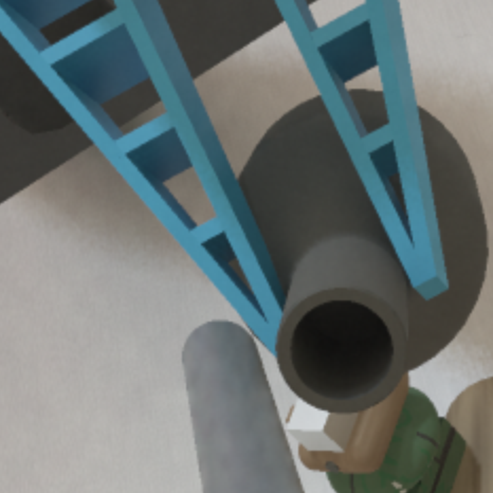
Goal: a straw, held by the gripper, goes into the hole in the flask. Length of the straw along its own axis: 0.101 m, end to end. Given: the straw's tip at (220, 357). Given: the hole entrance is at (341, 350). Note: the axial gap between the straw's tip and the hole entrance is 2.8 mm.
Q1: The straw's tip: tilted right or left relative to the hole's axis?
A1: left

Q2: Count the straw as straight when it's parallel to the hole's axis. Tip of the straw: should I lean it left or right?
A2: Right.

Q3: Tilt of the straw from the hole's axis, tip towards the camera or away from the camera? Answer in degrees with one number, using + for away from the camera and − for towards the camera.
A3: 3

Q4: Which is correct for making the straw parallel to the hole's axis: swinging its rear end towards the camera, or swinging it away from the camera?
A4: away

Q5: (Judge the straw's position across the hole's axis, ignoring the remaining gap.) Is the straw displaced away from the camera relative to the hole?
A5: Yes

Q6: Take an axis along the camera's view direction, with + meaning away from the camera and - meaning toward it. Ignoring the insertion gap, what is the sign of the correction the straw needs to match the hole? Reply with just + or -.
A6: -

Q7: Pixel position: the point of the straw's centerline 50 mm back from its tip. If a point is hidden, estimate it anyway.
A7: (251, 487)

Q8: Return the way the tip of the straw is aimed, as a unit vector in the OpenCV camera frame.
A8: [-0.19, -0.38, 0.91]

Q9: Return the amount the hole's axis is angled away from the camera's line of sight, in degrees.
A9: 15°

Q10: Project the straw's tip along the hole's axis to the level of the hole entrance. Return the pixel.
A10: (222, 351)

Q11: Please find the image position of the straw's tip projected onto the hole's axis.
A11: (341, 356)
